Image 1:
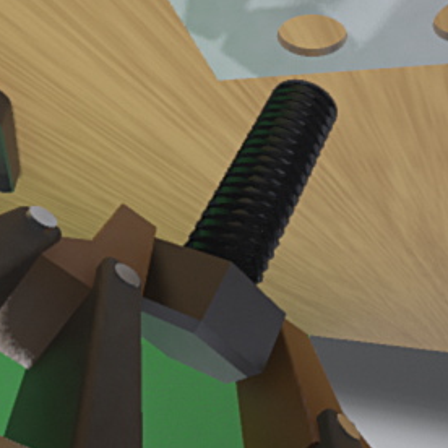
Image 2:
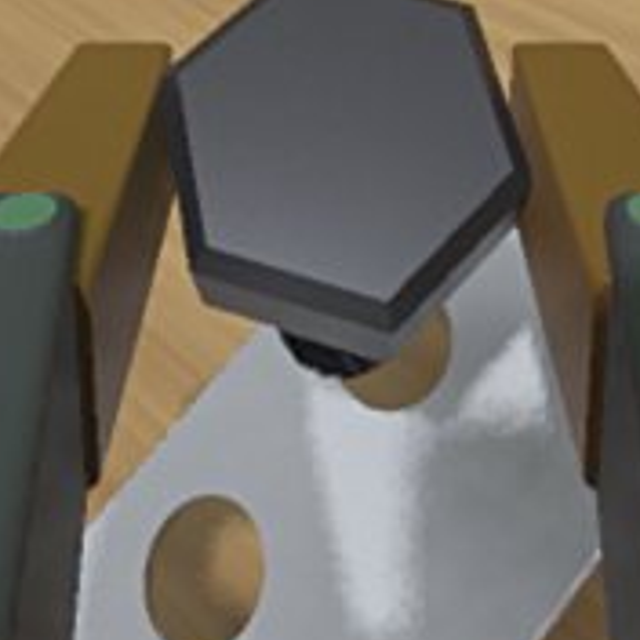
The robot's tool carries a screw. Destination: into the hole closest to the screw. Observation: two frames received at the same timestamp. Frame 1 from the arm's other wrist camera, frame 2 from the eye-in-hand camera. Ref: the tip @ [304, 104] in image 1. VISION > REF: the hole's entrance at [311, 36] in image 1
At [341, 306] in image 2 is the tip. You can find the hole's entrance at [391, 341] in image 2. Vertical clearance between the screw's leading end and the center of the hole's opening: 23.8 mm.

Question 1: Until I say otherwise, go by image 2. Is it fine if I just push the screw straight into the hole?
Not yet. Tilt the screw's back end 21 degrees left and 4 degrees up in the image, pivoting on its tip. Move the screw 0.8 mm left and 1.0 mm up in the image. Then guide it straight in.
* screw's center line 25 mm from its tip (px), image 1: [270, 170]
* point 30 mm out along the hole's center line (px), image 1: [303, 126]
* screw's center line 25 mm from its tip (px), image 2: [341, 261]
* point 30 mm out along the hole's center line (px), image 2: [320, 288]
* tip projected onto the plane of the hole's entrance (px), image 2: [396, 347]
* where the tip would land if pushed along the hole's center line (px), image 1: [311, 34]
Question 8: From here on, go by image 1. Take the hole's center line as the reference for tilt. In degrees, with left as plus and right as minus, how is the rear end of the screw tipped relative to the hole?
+16°
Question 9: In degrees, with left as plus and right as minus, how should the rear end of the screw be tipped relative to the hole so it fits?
-16°
